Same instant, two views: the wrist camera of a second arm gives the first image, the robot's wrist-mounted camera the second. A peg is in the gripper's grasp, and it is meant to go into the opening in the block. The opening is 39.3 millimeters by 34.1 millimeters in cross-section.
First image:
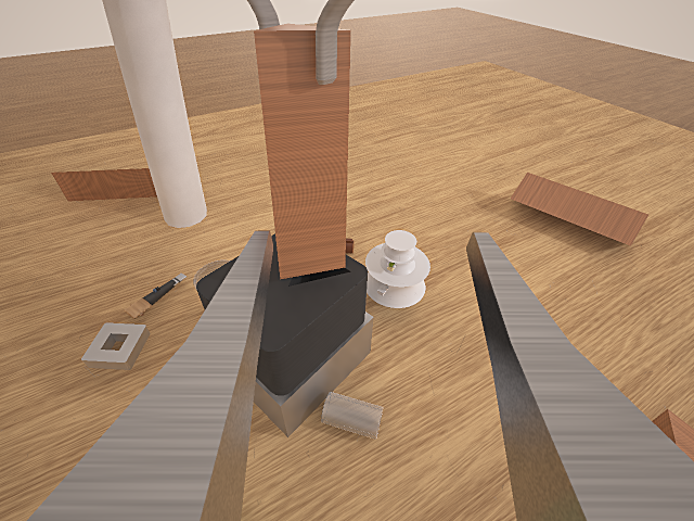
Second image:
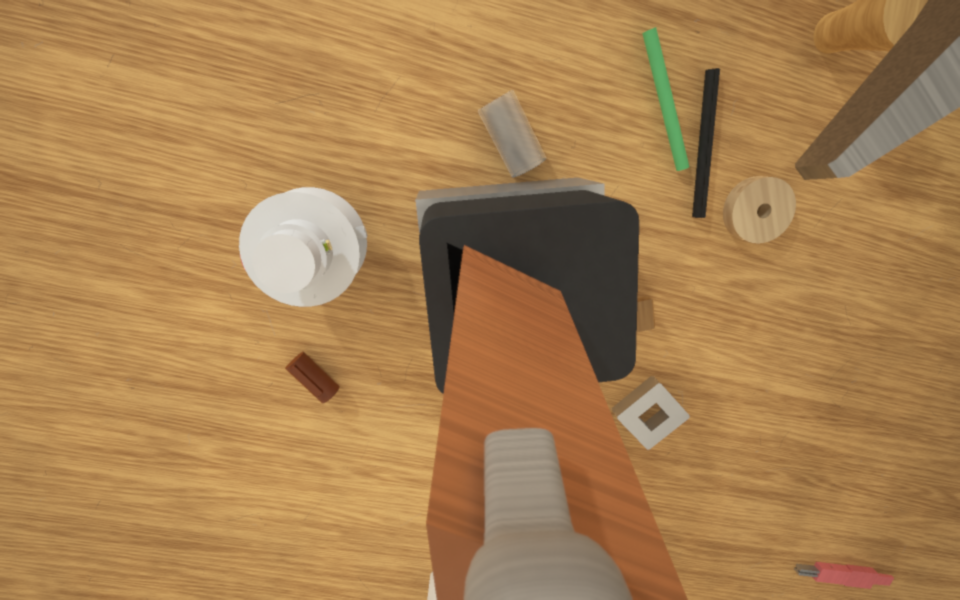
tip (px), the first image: (309, 262)
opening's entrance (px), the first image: (315, 266)
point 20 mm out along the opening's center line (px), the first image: (313, 241)
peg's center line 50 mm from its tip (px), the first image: (305, 185)
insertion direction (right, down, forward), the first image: [-0.01, 0.74, 0.67]
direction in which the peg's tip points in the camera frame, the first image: [-0.02, 0.81, 0.58]
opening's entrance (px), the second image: (481, 291)
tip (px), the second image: (498, 294)
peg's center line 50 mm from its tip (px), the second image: (504, 363)
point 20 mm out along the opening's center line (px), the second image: (487, 308)
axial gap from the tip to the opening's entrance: 7.9 mm
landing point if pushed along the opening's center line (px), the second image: (496, 288)
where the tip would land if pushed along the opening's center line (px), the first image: (309, 271)
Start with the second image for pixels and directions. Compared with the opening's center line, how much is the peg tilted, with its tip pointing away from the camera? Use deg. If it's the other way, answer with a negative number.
-2
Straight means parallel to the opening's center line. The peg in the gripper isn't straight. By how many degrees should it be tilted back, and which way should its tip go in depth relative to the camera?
2°, tip away from the camera
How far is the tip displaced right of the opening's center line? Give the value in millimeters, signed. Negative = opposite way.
5.4
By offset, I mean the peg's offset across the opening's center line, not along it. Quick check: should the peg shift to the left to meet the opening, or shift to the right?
It should shift to the left.
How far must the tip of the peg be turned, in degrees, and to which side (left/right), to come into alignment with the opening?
6 degrees, left
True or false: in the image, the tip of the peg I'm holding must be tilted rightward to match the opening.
False
